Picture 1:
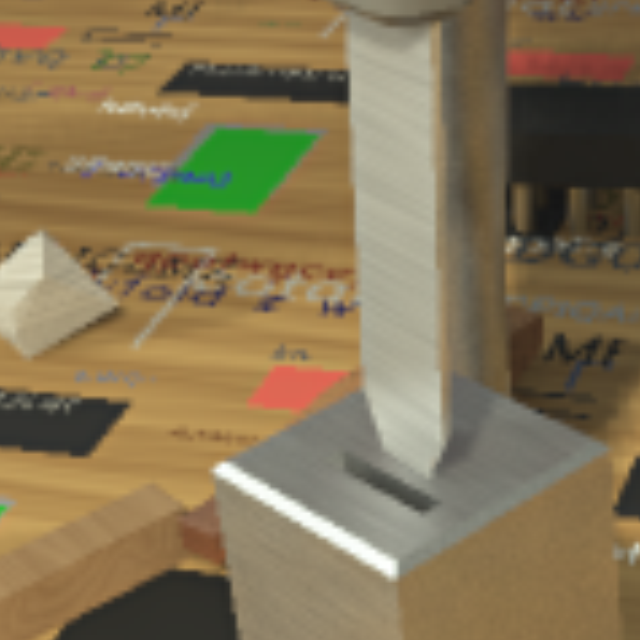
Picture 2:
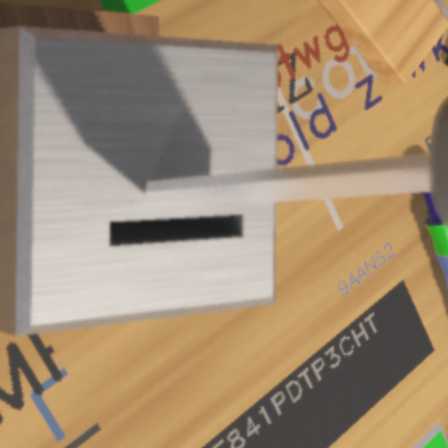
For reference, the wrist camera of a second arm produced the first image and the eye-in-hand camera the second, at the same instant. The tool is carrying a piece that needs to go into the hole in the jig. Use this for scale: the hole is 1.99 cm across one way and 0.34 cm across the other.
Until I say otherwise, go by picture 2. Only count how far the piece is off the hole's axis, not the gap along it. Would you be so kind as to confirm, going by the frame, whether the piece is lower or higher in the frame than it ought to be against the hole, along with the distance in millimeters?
Higher, 4.7 mm
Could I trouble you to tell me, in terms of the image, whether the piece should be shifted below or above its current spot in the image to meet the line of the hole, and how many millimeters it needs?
Below, 4.7 mm
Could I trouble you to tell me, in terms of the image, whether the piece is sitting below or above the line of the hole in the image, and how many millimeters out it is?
Above, 4.7 mm
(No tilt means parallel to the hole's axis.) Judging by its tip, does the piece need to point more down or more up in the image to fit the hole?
up
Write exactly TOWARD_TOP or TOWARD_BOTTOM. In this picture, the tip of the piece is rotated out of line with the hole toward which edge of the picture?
TOWARD_BOTTOM
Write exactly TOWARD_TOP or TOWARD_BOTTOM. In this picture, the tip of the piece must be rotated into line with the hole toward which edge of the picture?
TOWARD_TOP
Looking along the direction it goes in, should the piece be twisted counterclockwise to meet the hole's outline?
Yes.
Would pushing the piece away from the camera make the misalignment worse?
No
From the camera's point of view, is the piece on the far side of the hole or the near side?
The near side
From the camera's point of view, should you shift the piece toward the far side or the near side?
The far side
